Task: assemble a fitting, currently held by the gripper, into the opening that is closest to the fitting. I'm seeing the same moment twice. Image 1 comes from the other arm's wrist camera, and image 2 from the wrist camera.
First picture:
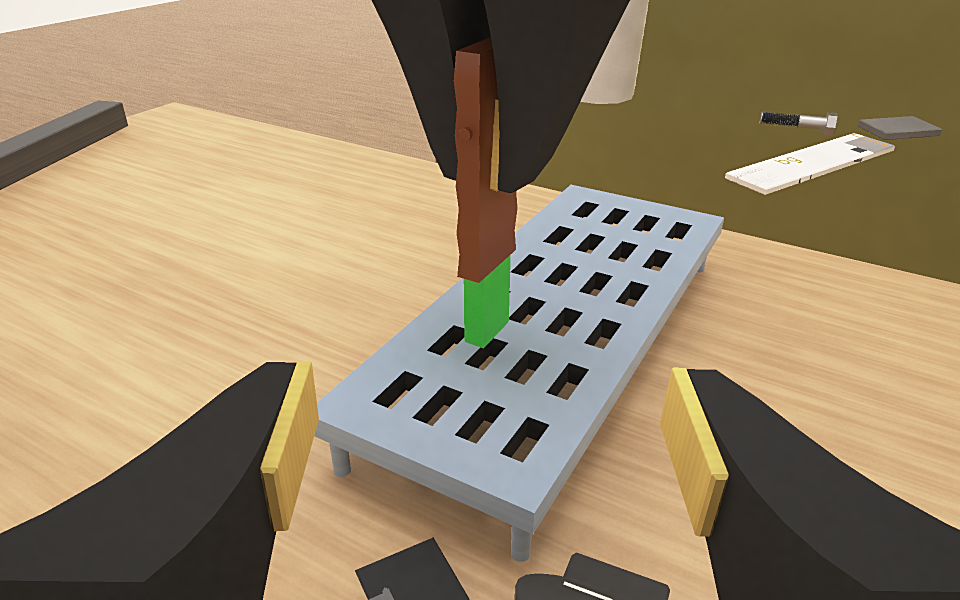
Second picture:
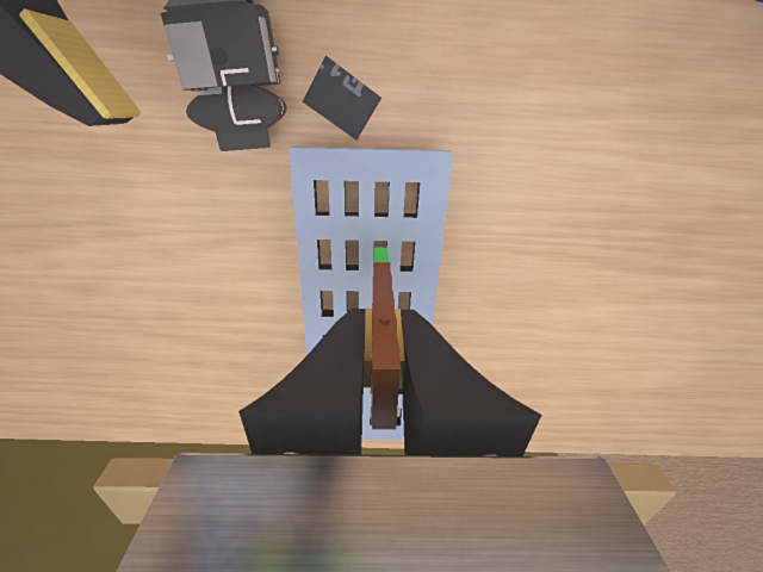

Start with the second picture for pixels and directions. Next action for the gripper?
It's lined up and straight, so push it straight in.
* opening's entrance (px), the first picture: (486,353)
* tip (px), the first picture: (487,332)
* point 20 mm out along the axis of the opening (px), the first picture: (487,296)
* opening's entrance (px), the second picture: (379,256)
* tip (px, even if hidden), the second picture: (380,262)
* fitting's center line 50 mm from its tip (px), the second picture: (382,324)
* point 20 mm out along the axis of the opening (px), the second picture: (380,274)
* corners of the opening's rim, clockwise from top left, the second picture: (373,240), (387,240), (386,271), (372,270)
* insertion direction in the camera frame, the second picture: [-0.01, -0.45, 0.89]
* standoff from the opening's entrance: 7.6 mm
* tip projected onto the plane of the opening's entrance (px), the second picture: (379,256)
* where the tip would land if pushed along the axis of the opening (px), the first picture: (486,353)
